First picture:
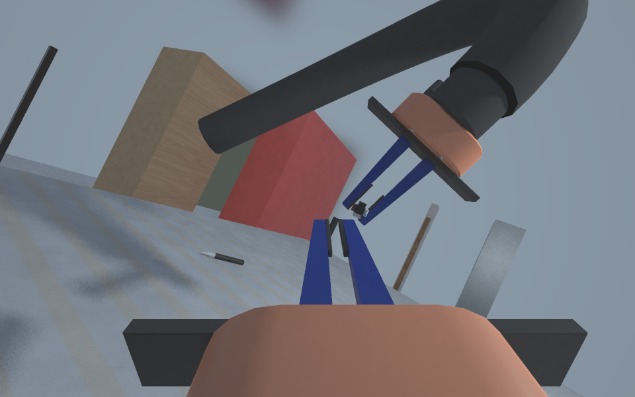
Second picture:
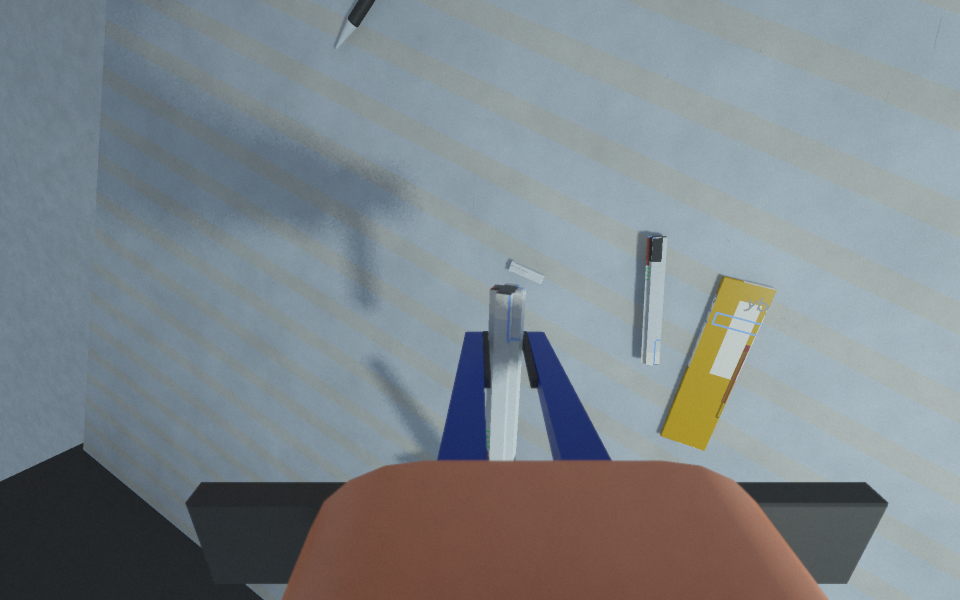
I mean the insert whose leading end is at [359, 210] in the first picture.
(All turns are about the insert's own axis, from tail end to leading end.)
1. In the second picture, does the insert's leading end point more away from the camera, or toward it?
away
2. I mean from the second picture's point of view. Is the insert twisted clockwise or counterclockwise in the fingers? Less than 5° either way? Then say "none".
clockwise
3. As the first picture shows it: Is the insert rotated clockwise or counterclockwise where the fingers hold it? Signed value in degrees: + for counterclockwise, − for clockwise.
+20
